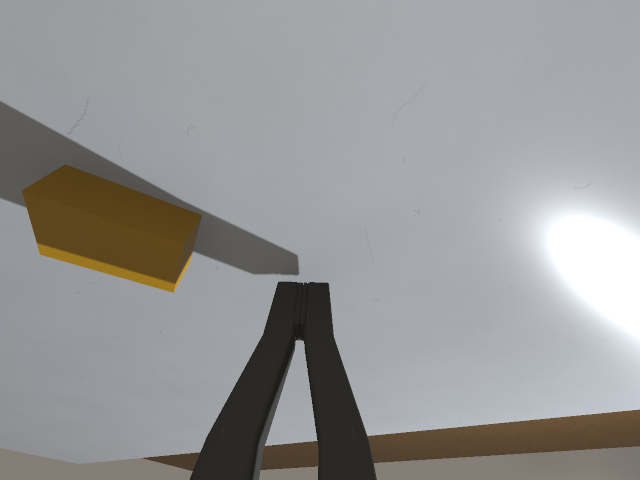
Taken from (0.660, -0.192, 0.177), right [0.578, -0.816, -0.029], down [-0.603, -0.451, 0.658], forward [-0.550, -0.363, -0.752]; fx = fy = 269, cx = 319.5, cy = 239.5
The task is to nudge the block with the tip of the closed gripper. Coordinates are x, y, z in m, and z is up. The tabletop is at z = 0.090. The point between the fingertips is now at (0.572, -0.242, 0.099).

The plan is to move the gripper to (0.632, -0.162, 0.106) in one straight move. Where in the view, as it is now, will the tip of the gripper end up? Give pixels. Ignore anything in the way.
(137, 36)

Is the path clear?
Yes.
